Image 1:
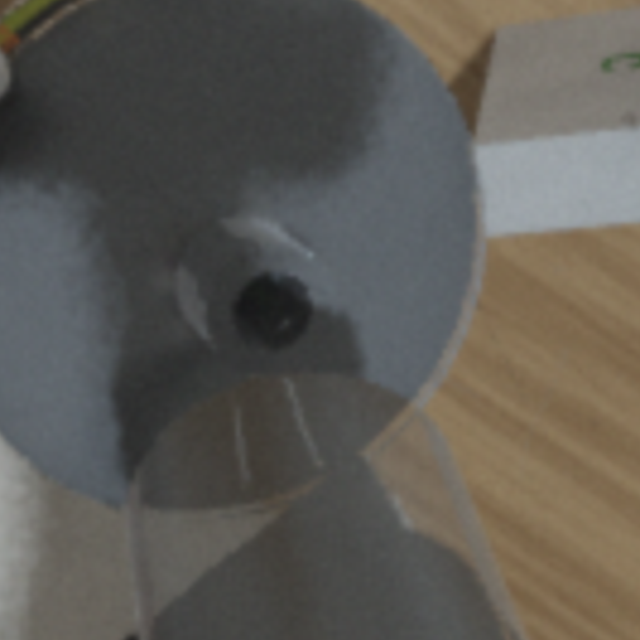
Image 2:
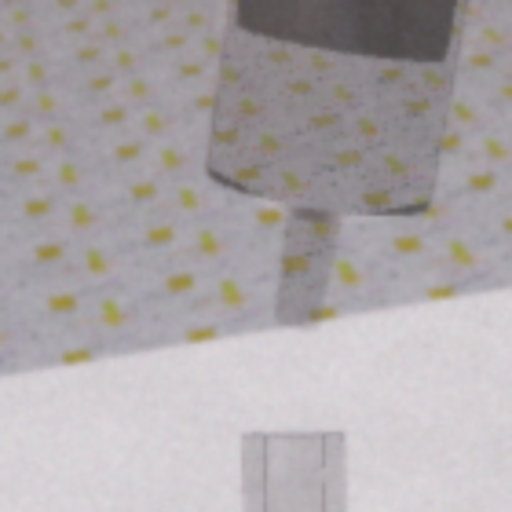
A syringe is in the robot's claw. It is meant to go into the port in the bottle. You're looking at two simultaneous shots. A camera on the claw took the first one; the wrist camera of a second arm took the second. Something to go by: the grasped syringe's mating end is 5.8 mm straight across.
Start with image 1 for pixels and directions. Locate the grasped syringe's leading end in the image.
(262, 400)
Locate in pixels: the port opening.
(272, 311)
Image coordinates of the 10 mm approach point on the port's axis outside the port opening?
(305, 342)
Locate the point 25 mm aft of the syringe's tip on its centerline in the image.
(317, 615)
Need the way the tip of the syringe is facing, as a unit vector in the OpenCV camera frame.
[-0.01, -0.56, 0.83]
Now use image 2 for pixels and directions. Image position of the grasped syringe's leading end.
(297, 324)
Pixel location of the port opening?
(293, 434)
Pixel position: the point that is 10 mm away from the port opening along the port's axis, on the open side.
(291, 340)
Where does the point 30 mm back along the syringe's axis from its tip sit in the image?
(343, 27)
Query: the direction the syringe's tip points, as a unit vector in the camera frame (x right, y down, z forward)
[-0.16, 0.92, 0.36]
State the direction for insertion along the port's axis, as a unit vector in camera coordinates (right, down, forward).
[0.01, 0.99, 0.12]
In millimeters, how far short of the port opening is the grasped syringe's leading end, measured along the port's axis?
12 mm
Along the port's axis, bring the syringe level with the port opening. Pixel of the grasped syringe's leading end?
(298, 437)
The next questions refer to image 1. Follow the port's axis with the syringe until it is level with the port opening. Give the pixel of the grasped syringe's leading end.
(228, 360)
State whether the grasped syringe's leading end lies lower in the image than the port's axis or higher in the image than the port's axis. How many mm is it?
Lower, 4 mm
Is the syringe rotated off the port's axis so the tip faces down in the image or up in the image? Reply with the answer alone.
Up
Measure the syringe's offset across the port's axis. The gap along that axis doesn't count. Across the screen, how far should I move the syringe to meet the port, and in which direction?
4 mm to the right
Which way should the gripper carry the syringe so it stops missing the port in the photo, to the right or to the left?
It should carry it to the right.
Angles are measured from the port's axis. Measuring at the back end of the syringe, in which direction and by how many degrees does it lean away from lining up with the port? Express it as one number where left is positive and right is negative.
+4°
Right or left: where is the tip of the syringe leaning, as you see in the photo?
right
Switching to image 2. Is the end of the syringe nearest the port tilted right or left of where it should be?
left
